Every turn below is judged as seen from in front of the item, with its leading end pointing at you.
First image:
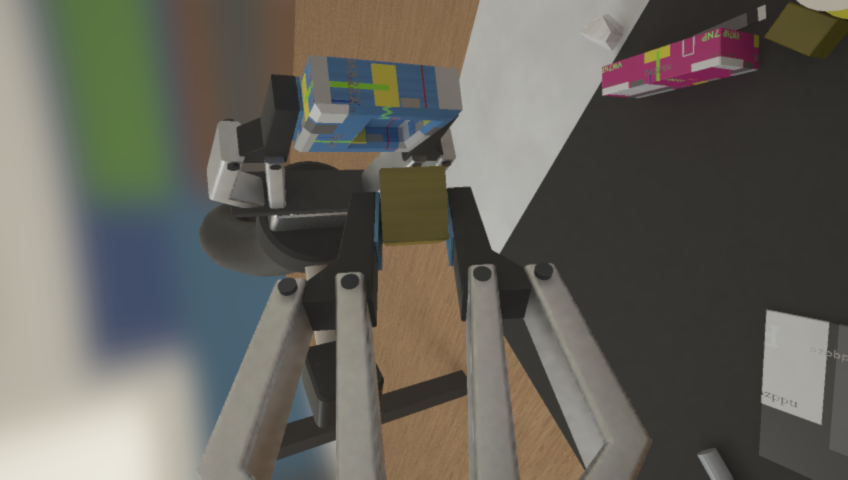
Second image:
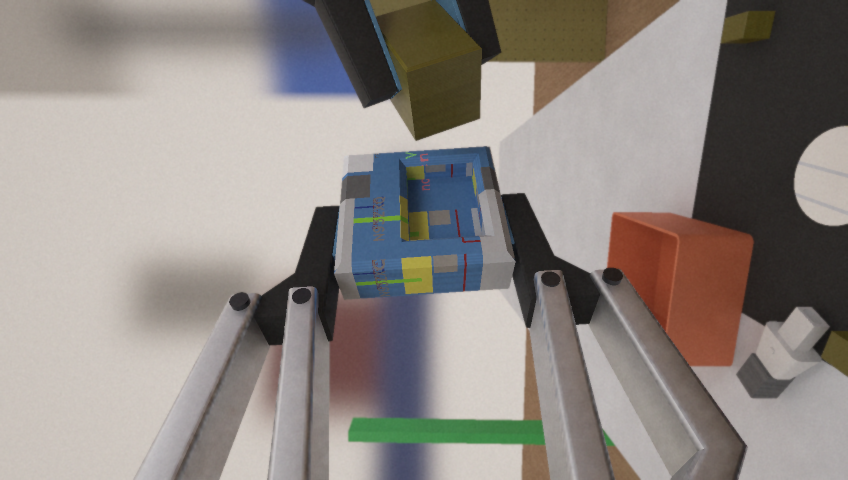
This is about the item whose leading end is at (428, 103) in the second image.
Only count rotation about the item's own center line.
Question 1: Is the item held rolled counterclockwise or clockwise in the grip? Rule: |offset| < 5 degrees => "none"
none
